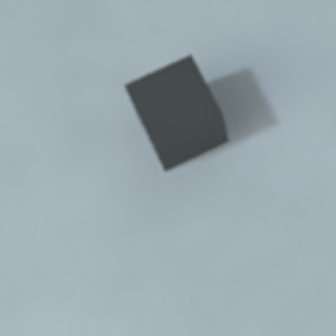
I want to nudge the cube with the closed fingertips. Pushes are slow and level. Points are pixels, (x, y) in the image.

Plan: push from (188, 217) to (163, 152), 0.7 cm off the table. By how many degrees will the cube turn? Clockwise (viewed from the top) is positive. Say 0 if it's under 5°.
46
